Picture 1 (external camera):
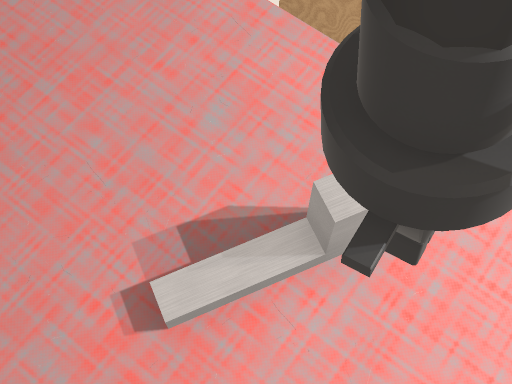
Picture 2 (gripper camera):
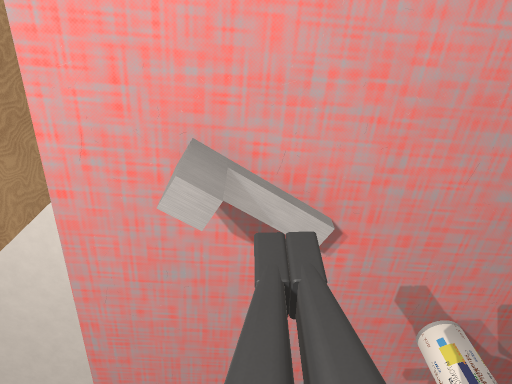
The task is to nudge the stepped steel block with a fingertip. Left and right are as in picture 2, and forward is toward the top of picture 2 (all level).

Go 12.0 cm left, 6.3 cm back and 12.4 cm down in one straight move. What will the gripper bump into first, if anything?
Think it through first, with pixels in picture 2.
Path of the gripper's tip: [284, 251] to [110, 216]
Height above the table: 17.6 cm to 5.2 cm
Nothing is in the way.
Answer: Nothing
